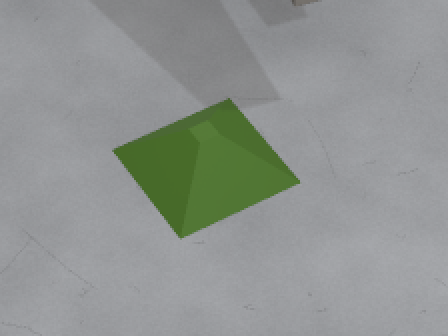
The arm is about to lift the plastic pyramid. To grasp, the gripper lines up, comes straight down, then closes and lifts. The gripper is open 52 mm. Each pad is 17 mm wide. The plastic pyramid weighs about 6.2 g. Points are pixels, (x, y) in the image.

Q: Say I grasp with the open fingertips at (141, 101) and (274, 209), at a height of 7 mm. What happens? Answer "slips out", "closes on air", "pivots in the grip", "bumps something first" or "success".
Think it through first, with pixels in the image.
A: Way in: clear.
The fingers overlap it by 6 mm from their tips.
They meet a corner or a slope.
That's too steep for friction to hold.
Answer: slips out
